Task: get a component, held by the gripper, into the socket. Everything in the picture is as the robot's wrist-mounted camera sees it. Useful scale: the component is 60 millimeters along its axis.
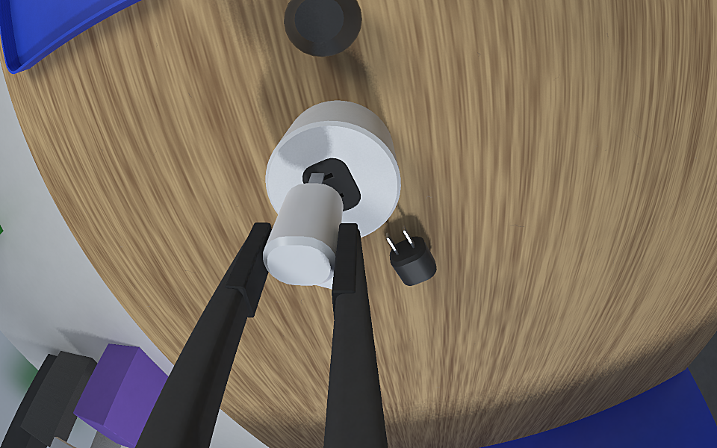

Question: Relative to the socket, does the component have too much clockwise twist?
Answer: Yes.

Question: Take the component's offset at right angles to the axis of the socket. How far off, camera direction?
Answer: 1.8 mm too close to the camera.

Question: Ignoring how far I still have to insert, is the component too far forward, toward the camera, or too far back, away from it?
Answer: It's too far forward.

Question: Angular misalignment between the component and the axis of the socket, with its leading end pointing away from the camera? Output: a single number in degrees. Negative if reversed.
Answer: 0

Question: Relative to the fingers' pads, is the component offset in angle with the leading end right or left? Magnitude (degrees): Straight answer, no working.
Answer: 0 deg

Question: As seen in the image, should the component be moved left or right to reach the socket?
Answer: Right

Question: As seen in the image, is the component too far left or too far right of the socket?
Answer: Too far left
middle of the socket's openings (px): (331, 187)
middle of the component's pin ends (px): (318, 185)
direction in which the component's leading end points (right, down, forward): [0.02, -0.54, 0.84]
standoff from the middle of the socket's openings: 4.2 mm
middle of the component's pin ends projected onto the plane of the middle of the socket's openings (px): (319, 181)
